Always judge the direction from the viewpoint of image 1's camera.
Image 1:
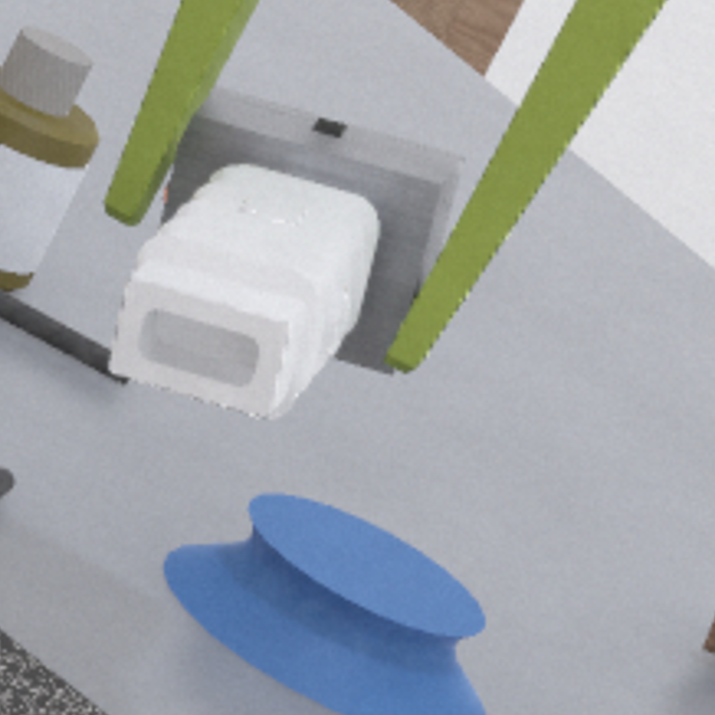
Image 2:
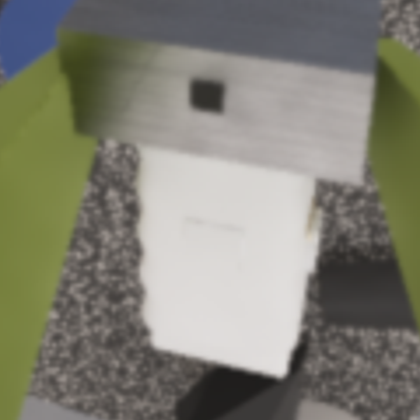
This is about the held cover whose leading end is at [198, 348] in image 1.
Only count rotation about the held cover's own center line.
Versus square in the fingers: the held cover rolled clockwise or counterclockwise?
Counterclockwise
